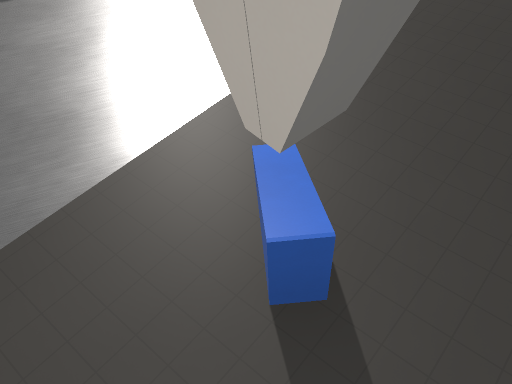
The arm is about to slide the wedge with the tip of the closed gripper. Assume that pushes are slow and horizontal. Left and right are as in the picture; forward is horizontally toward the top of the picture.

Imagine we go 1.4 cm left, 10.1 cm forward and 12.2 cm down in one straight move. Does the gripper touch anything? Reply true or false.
true
